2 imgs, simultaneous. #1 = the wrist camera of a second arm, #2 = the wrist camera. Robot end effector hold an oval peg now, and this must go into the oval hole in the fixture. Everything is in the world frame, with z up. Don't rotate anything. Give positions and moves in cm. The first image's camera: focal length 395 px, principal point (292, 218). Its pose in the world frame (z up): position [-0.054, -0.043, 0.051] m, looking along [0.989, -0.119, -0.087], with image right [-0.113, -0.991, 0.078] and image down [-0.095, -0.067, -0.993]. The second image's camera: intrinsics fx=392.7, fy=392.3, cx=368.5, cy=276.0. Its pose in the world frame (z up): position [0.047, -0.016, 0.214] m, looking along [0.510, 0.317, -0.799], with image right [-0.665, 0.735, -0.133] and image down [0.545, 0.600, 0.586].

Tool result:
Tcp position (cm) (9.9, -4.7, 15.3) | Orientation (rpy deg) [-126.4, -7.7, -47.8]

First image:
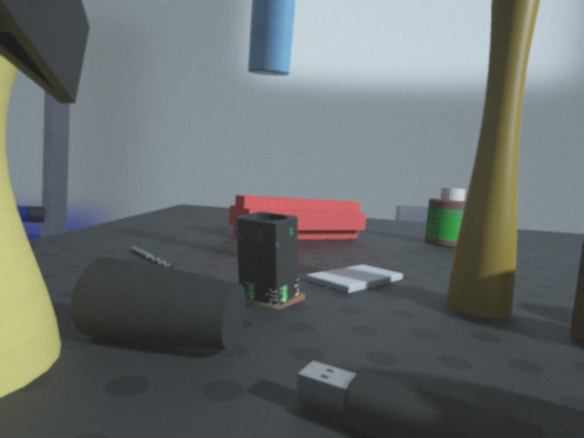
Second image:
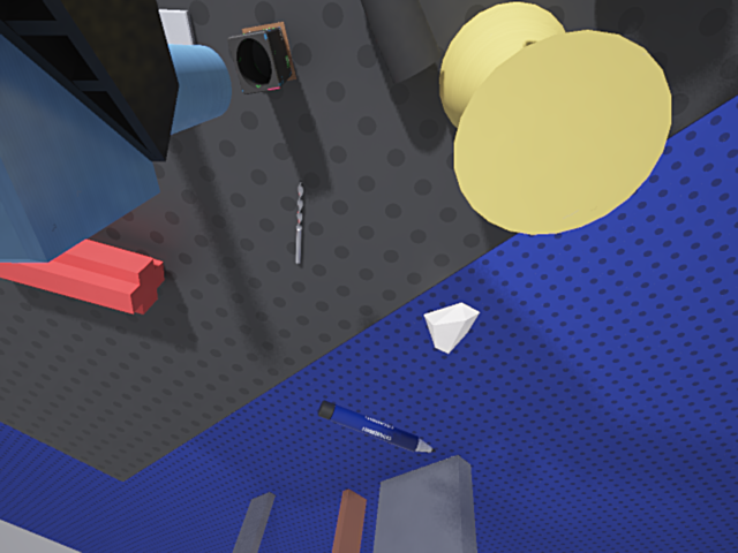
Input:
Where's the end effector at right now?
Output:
(9.9, -4.7, 15.3)

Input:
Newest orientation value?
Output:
[-126.4, -7.7, -47.8]
